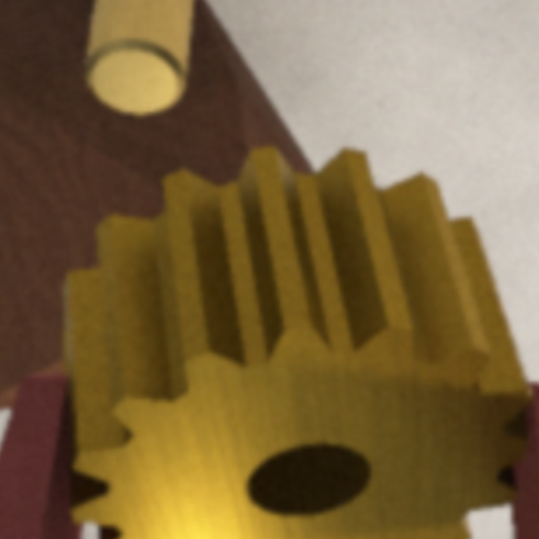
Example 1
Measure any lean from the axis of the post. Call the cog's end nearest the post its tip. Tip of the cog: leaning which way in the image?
Left

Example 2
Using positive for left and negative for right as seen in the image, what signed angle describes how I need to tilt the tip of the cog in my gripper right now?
-9°

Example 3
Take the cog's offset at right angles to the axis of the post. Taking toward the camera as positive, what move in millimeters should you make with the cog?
3.4 mm

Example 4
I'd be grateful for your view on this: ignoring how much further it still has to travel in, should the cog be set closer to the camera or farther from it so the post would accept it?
closer

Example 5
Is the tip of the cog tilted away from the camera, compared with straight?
Yes

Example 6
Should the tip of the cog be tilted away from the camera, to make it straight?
No

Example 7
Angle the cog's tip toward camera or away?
toward

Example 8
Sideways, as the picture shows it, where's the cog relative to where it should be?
Too far right

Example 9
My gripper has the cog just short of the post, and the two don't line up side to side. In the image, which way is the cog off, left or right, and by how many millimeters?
Right, 15.0 mm

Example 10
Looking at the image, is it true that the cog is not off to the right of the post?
No
